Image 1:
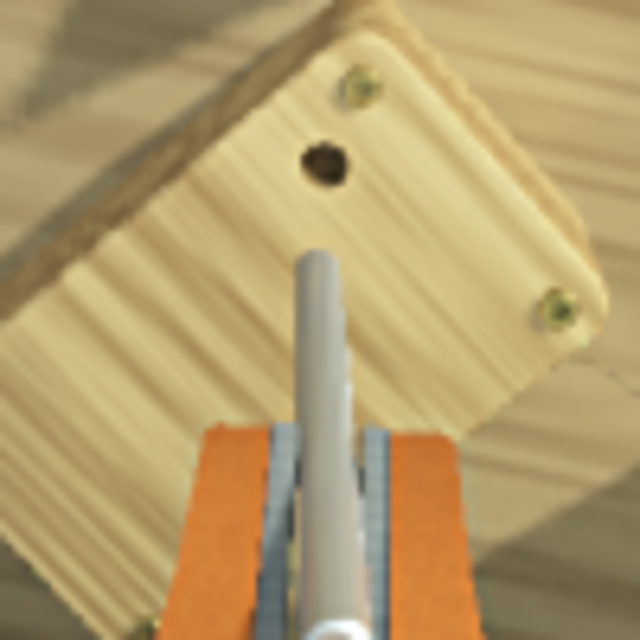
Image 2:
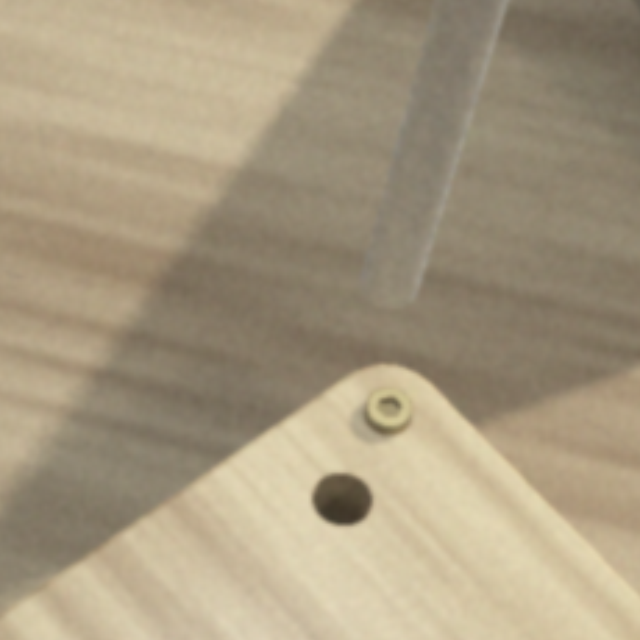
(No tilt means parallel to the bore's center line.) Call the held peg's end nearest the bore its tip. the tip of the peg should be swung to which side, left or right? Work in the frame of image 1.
right
